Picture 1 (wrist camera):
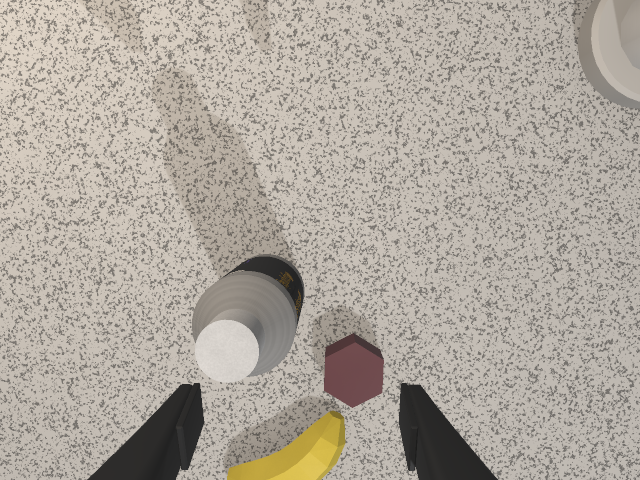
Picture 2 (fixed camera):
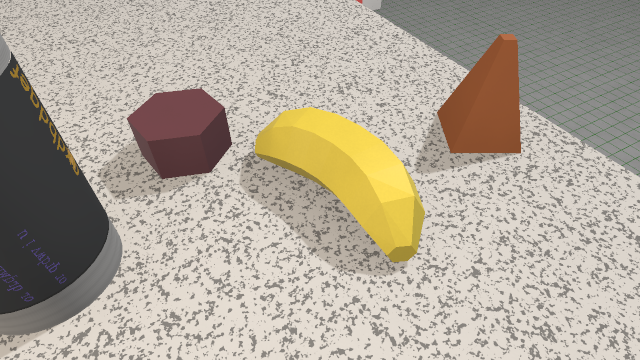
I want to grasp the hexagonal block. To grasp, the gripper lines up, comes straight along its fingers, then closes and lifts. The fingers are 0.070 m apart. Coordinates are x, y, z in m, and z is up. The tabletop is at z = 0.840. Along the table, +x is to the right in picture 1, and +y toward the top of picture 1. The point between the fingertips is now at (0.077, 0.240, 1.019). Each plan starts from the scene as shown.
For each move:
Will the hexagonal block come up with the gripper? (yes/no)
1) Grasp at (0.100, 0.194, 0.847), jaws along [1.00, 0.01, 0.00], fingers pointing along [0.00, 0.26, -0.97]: yes
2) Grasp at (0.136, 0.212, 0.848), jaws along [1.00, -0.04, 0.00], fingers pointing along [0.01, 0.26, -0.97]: no
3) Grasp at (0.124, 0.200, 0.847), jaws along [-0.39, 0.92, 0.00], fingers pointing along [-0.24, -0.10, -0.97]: no
